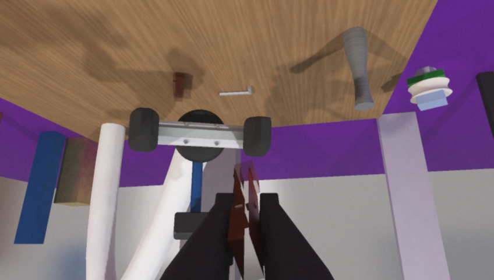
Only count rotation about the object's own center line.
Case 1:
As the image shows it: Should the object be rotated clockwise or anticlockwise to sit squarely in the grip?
clockwise

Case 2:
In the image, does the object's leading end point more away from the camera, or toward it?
away

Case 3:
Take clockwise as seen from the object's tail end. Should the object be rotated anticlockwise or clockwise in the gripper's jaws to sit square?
clockwise

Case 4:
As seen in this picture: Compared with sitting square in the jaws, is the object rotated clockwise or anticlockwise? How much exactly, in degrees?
17.5° anticlockwise
